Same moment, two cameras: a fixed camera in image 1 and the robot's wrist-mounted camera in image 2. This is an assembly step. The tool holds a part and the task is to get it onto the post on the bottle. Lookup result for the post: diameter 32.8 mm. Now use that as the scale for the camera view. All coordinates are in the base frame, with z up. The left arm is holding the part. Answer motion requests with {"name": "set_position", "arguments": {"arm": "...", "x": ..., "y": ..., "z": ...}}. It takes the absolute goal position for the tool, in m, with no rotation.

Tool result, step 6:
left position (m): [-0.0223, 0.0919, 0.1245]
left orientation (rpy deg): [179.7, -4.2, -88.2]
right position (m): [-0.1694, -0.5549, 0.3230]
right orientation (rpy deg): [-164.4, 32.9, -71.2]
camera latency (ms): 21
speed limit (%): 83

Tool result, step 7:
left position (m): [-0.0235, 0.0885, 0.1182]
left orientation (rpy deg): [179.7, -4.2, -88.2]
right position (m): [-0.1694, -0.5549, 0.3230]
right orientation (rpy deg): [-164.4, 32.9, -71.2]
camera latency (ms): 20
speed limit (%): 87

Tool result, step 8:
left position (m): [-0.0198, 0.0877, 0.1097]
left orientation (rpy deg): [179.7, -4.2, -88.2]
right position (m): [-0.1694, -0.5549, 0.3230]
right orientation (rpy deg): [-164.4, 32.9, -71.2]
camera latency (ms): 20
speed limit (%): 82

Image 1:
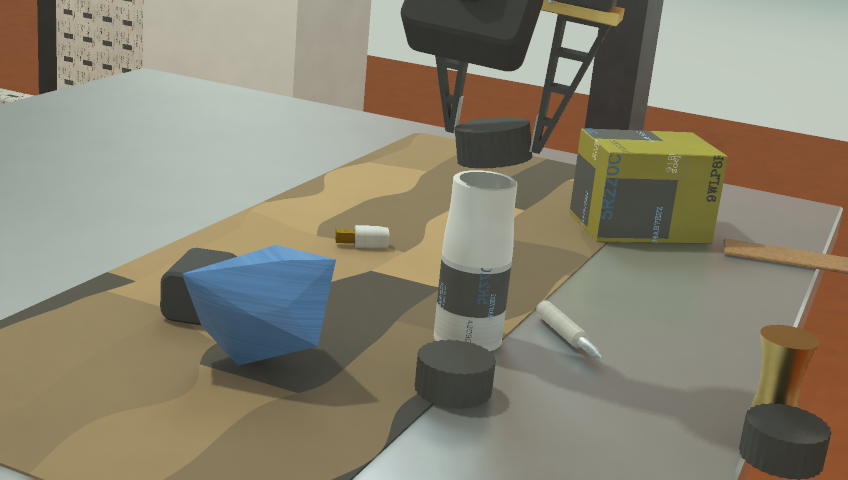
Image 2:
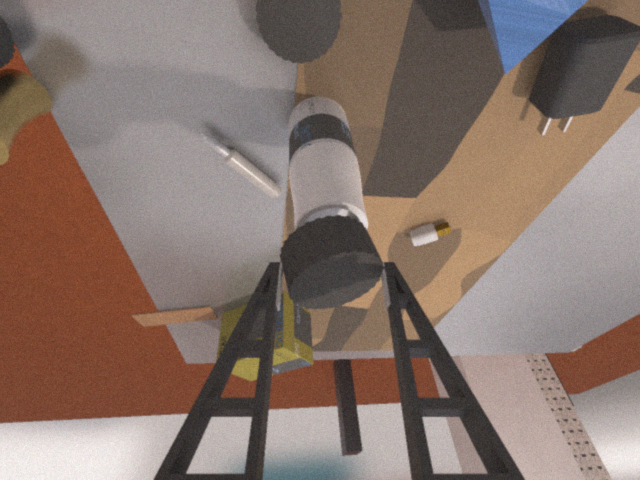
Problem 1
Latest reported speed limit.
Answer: 82%

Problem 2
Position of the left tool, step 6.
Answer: [-0.0223, 0.0919, 0.1245]

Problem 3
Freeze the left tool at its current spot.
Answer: {"name": "set_position", "arguments": {"arm": "left", "x": -0.0198, "y": 0.0877, "z": 0.1097}}
